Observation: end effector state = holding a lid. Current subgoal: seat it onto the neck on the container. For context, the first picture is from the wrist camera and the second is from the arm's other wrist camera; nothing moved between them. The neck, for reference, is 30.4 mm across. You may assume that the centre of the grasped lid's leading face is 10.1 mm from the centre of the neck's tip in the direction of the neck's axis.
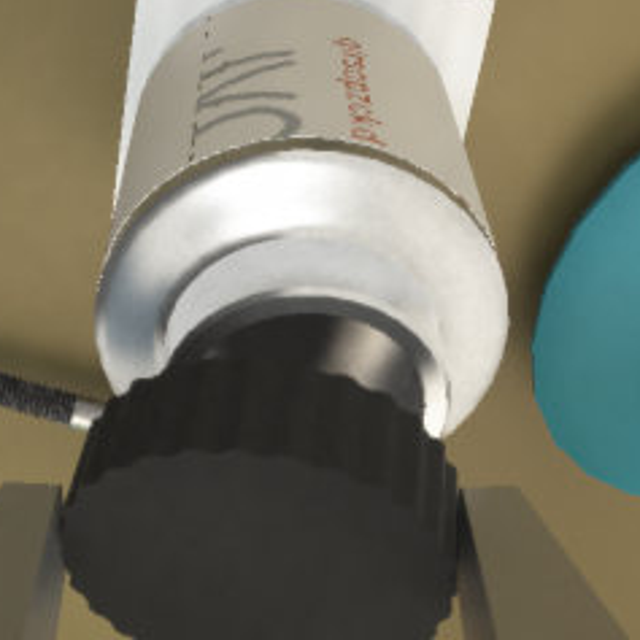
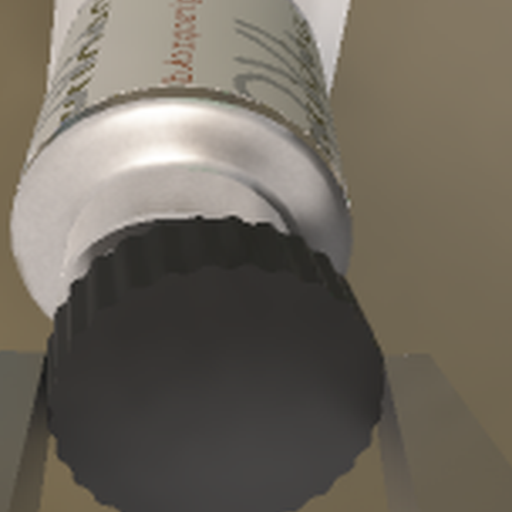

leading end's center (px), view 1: [269, 489]
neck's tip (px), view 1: [305, 411]
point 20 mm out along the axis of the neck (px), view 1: [311, 546]
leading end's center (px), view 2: [206, 354]
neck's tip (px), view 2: [177, 312]
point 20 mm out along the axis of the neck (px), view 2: [172, 426]
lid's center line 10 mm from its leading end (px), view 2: [218, 405]
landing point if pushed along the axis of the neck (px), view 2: [207, 301]
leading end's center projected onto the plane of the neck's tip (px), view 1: [269, 425]
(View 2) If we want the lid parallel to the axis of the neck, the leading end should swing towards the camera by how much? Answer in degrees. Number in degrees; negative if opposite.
8.4
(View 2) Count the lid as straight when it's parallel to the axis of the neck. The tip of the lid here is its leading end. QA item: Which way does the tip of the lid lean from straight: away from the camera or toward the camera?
The tip leans 8.4° away from the camera.
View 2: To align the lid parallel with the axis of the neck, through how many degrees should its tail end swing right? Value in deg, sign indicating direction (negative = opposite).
-7.4
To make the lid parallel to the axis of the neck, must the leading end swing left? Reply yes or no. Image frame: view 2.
no
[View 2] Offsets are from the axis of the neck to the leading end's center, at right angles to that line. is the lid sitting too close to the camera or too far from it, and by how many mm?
too close to the camera, 2 mm
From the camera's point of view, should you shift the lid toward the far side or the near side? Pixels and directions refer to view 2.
The far side
